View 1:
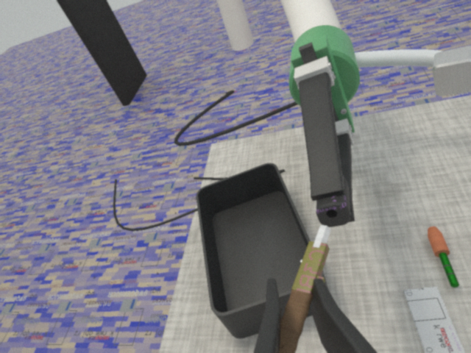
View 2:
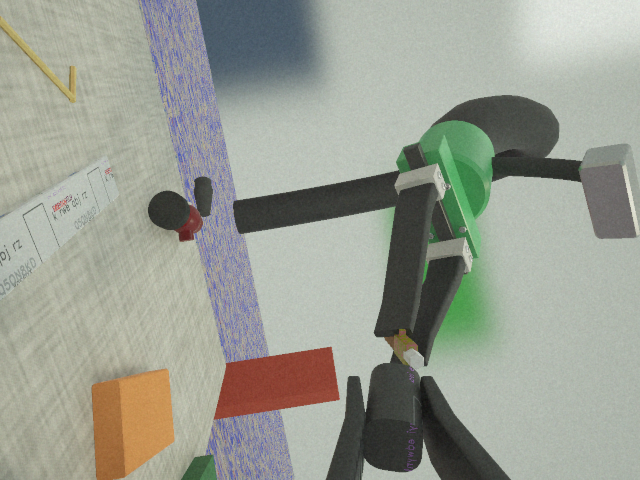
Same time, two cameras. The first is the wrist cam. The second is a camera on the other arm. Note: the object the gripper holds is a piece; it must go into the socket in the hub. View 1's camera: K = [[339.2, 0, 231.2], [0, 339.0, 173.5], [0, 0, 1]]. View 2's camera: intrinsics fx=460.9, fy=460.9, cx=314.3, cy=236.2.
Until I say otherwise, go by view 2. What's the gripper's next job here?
Swing the piece's rear end 11° right and 18° to the near side, pivoting on its leading end. Roll it 3° counterclockwise, as seen from its rear end. Move the piece 5.9 mm left and 2.0 mm to the near side. Then push it straight in.
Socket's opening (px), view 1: (331, 213)
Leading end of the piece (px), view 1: (325, 228)
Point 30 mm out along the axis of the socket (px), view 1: (331, 252)
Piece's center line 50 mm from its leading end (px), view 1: (292, 322)
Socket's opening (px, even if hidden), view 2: (400, 385)
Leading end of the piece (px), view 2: (417, 361)
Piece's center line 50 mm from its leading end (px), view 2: (394, 338)
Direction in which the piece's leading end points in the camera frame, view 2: [0.00, -0.04, -1.00]
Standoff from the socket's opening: 19.2 mm
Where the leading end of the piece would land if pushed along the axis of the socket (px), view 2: (418, 391)
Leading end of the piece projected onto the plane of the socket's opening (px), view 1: (325, 205)
